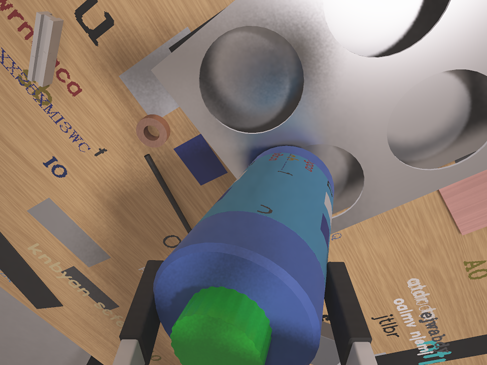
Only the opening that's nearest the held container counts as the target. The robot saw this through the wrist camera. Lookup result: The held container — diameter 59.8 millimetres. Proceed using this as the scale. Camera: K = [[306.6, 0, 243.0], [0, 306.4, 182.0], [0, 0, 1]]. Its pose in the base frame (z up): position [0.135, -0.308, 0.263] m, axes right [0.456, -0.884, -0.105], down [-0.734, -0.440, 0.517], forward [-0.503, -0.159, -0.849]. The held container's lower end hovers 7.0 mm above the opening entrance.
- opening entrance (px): (317, 185)
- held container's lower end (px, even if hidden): (288, 188)
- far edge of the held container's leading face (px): (291, 224)
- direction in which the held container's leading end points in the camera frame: [0.30, -0.36, 0.88]
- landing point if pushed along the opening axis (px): (288, 182)
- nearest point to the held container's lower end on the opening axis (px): (318, 190)
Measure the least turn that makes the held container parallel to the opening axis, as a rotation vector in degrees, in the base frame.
[14, -2, 0]
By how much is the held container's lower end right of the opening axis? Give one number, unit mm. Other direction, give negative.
-19.6
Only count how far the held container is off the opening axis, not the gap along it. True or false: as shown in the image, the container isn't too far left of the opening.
False
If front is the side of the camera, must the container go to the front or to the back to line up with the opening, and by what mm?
To the back, 4.9 mm.
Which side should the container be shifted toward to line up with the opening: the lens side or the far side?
the far side
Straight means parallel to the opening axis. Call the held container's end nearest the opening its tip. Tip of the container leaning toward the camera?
No
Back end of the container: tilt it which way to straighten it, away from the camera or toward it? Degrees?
Away from the camera, 10.7°
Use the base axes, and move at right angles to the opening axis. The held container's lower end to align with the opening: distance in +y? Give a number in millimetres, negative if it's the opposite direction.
-18.4
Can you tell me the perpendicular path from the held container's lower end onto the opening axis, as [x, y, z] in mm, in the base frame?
[8.3, -18.4, 0.0]
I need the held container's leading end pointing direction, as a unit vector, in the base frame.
[-0.04, -0.24, -0.97]
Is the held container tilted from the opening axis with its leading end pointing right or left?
right
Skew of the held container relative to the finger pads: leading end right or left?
right
